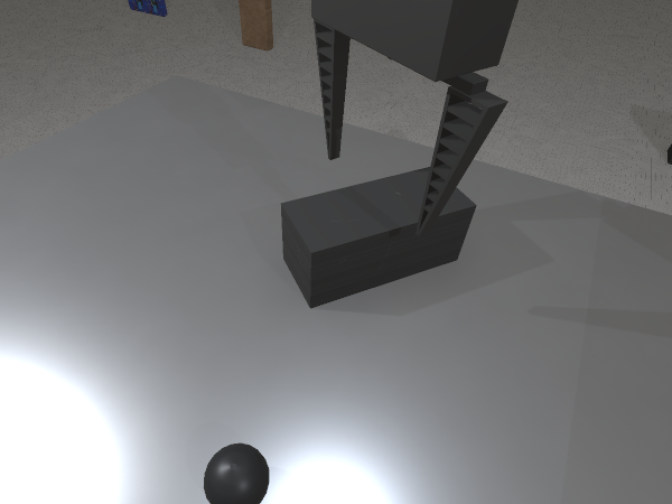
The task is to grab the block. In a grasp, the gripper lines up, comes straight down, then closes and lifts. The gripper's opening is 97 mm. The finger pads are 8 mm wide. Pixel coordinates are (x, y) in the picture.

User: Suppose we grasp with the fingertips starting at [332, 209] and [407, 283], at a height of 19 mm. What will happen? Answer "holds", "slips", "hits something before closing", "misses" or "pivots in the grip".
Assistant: holds
